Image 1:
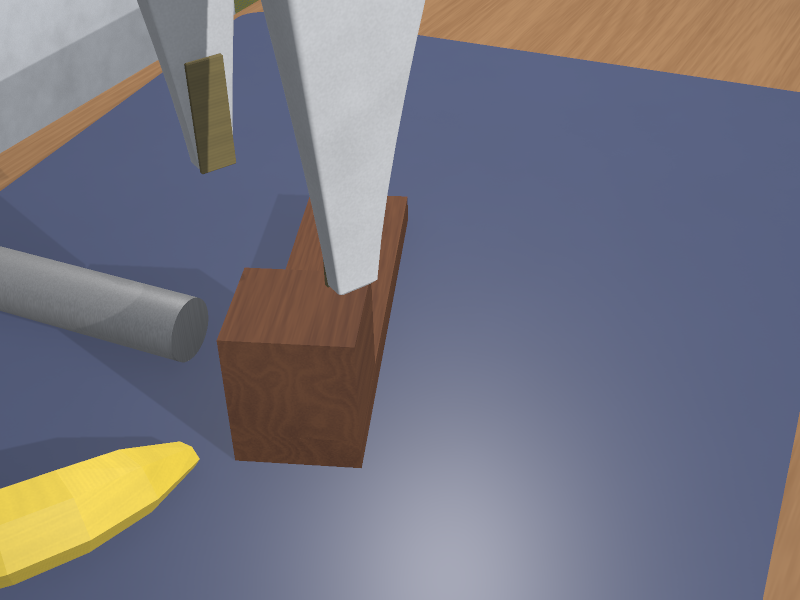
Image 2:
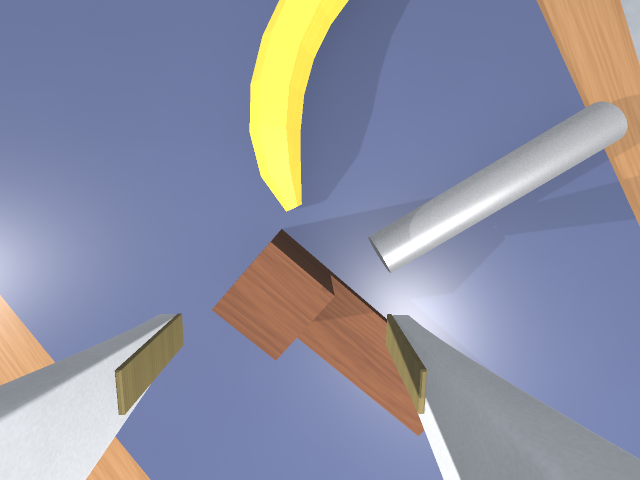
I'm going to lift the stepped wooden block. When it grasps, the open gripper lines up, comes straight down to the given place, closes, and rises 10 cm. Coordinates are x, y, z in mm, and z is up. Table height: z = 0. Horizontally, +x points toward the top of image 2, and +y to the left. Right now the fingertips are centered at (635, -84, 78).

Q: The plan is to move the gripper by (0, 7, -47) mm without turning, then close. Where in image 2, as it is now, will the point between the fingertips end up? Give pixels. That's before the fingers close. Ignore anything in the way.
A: (280, 290)

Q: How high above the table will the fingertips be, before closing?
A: 32 mm

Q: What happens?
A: It's held firmly, and lifts cleanly.

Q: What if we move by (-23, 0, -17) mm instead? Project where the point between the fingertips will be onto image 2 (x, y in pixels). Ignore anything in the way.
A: (289, 361)

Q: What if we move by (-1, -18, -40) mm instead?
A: (327, 295)
